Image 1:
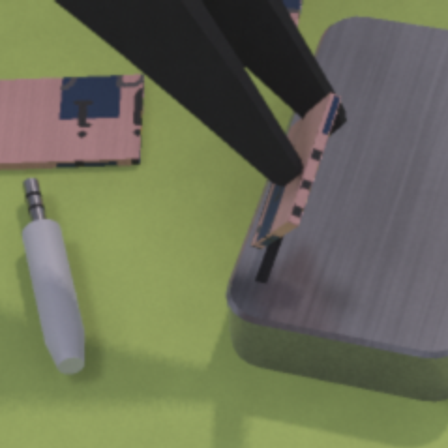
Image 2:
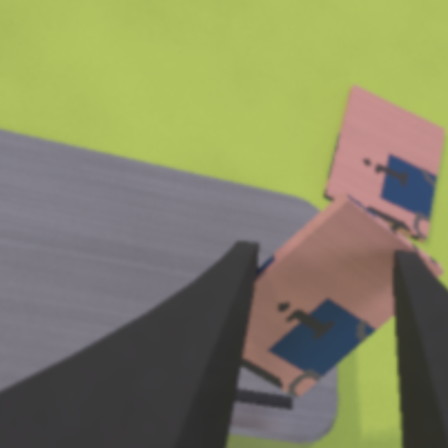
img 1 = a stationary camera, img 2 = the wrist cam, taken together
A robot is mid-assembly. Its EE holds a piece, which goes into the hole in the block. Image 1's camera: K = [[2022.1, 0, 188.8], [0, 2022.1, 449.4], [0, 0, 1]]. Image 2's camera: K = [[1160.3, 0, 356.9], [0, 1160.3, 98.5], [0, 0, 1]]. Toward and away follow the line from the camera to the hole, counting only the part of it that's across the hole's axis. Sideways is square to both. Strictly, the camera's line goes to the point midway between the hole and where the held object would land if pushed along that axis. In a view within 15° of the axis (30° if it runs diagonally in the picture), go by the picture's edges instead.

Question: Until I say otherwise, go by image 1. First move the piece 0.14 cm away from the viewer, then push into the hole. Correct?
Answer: Not yet. That move goes the wrong way. Tilt the piece's tail end 13.0° to the left and 32.7° away from the viewer, pivoting on its leading end. Move the piece 0.14 cm toward the viewer. Then push it straight in.
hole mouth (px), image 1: x=278, y=234
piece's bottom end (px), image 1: x=275, y=188
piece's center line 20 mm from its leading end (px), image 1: x=299, y=170
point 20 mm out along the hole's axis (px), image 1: x=272, y=165
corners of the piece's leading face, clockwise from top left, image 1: x=290, y=127, x=300, y=131, x=260, y=249, x=250, y=246
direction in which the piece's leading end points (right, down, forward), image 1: [-0.17, 0.03, 0.98]
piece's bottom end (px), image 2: x=244, y=365
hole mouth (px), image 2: x=225, y=393
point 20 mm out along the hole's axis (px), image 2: x=274, y=343
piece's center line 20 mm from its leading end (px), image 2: x=338, y=283
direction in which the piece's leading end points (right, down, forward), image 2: [-0.73, 0.66, 0.18]
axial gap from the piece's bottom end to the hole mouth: 1.17 cm
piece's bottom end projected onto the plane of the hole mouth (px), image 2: x=217, y=394
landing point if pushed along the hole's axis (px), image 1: x=278, y=228
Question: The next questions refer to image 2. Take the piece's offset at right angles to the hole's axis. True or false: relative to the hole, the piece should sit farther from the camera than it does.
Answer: True
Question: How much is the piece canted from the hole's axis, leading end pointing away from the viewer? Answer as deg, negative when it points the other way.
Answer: -34.7
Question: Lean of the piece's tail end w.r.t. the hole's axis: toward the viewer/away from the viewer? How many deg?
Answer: 34.7° away
